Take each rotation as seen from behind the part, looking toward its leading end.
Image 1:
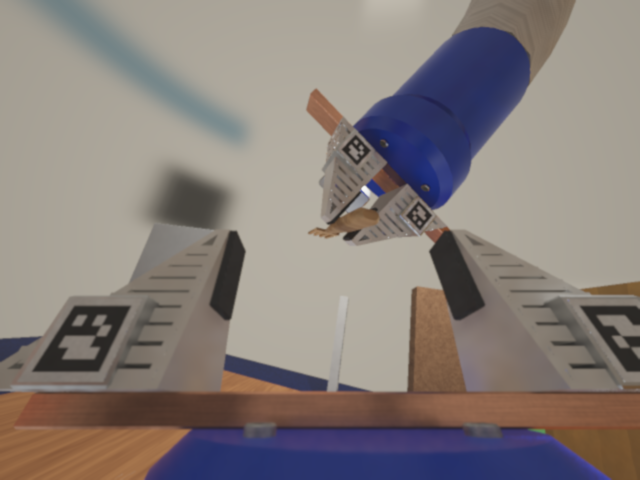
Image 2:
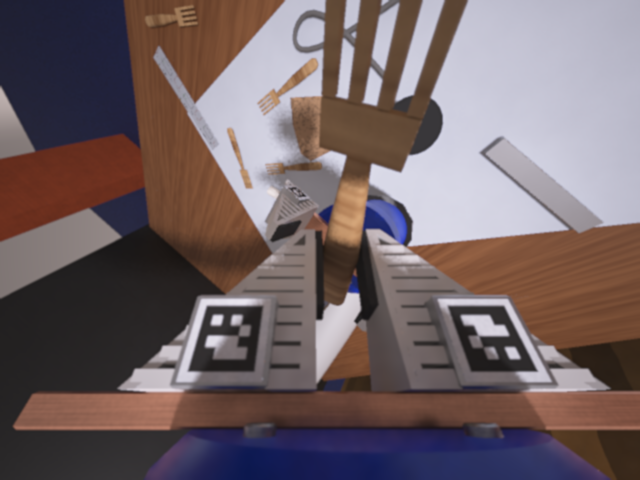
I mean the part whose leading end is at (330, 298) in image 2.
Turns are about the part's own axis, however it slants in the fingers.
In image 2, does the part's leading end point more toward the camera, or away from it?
Away
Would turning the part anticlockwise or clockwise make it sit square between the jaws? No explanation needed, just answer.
Anticlockwise
